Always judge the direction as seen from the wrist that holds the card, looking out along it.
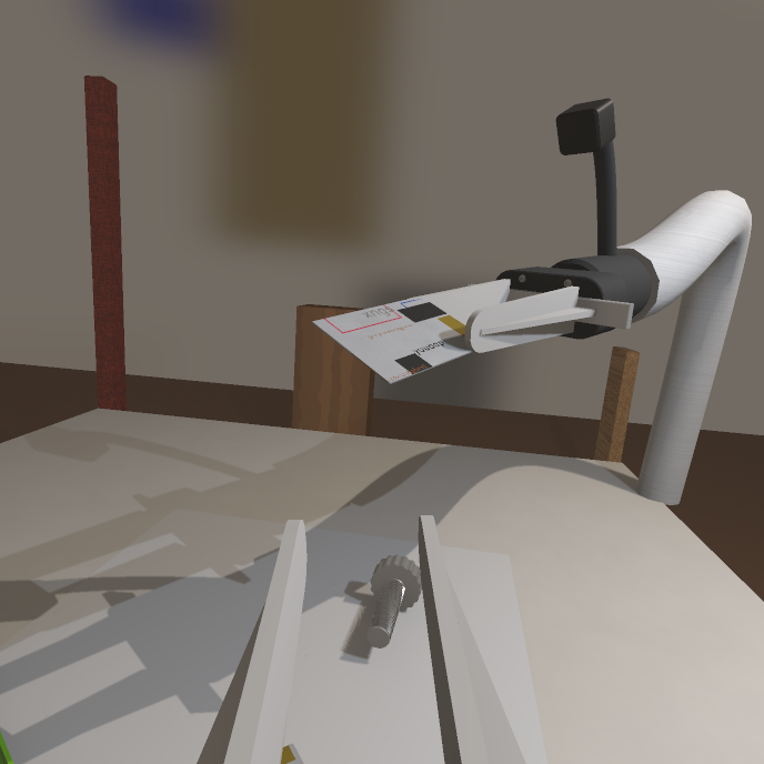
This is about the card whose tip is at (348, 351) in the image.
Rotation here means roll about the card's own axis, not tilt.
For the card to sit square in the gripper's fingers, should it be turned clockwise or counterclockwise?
Clockwise
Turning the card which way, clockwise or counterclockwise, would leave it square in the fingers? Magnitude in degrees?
23° clockwise
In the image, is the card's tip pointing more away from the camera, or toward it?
Toward
